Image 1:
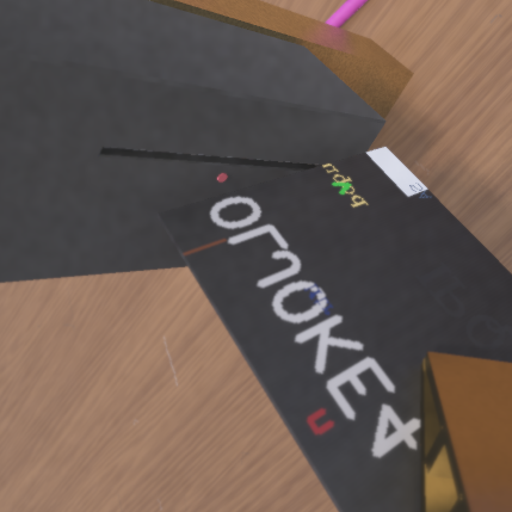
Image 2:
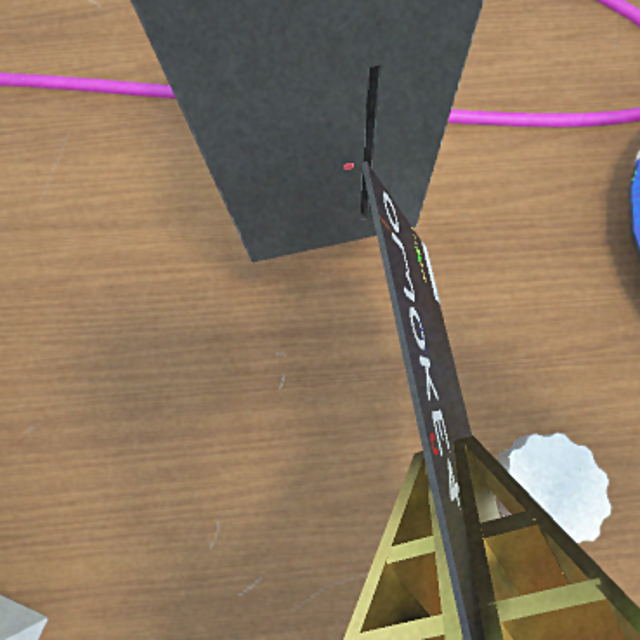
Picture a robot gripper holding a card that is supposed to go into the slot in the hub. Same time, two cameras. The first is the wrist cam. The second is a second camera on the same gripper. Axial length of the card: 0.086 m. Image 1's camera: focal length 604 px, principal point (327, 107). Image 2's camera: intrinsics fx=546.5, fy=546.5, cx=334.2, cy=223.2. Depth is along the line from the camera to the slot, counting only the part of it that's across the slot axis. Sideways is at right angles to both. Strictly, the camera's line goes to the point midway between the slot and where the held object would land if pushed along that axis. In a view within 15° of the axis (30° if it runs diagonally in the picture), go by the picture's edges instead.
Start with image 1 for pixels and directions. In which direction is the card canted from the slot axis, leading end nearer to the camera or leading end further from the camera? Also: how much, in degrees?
Nearer, 4°
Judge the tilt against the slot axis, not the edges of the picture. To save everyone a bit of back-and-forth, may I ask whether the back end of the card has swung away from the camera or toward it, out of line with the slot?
Away
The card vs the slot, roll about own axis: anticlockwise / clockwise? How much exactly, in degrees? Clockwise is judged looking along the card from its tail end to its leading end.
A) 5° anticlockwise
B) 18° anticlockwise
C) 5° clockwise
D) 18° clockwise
B
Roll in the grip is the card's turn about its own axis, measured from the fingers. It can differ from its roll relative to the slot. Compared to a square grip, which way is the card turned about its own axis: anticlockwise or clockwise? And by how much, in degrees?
Clockwise, 2°
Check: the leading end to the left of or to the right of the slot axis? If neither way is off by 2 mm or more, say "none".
Right
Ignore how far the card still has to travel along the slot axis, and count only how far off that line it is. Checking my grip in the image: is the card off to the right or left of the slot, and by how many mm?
Right, 6.8 mm
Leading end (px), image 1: (287, 176)
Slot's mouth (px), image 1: (230, 161)
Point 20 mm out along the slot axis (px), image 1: (284, 230)
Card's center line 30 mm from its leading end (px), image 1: (386, 296)
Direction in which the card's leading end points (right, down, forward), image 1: [-0.58, -0.61, 0.54]
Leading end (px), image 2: (400, 213)
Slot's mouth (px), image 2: (368, 161)
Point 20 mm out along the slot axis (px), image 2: (395, 256)
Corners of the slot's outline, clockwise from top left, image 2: (369, 72), (379, 70), (367, 217), (360, 219)
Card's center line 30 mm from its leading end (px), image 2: (437, 368)
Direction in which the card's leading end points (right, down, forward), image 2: [-0.17, -0.92, 0.35]
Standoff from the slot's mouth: 9.7 mm
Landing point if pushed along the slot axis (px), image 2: (388, 171)
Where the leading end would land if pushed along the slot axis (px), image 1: (262, 146)
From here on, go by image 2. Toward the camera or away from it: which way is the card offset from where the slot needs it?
Away
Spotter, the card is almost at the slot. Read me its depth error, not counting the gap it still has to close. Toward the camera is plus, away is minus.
-6.5 mm
